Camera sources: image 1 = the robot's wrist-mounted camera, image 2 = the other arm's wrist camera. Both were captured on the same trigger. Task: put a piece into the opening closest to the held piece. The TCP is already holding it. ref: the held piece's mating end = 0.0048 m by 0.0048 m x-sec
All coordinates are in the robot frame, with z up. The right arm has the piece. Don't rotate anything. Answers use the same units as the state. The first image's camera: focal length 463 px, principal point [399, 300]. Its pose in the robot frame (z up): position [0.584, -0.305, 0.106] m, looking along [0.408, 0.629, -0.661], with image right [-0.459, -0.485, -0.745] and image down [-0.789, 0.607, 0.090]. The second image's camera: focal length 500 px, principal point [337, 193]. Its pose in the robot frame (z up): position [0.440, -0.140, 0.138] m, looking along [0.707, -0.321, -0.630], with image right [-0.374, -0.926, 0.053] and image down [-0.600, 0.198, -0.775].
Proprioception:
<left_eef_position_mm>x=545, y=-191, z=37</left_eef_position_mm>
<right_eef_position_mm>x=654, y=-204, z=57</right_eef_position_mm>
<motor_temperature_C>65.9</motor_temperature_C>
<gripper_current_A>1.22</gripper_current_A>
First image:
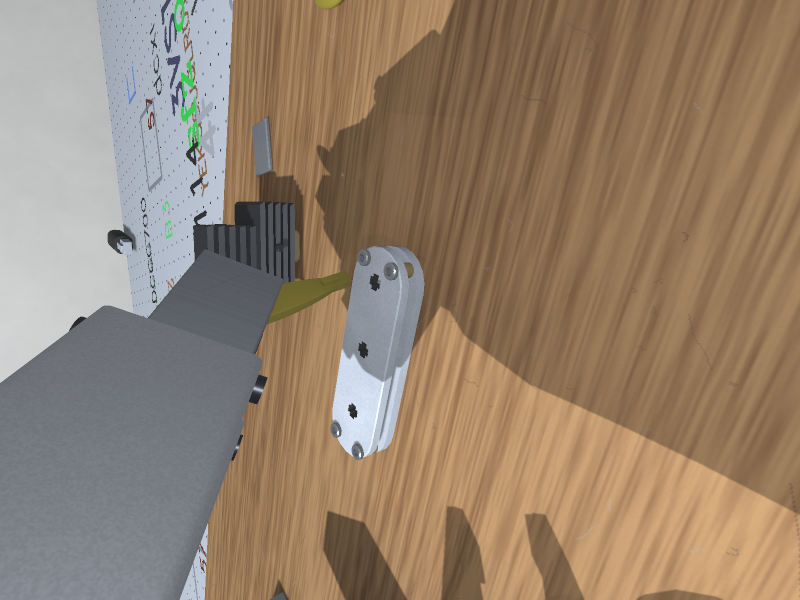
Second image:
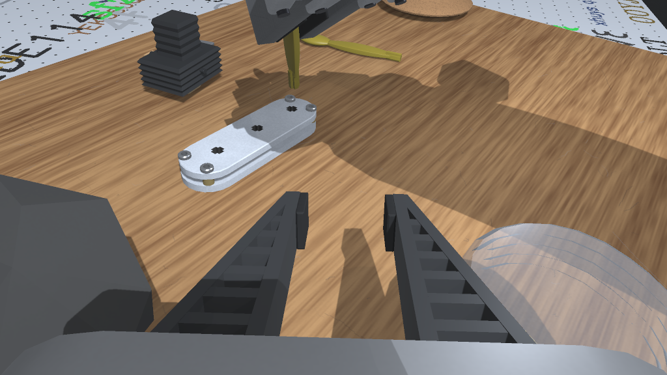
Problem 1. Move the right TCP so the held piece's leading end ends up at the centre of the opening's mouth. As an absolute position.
x=653, y=-202, z=45
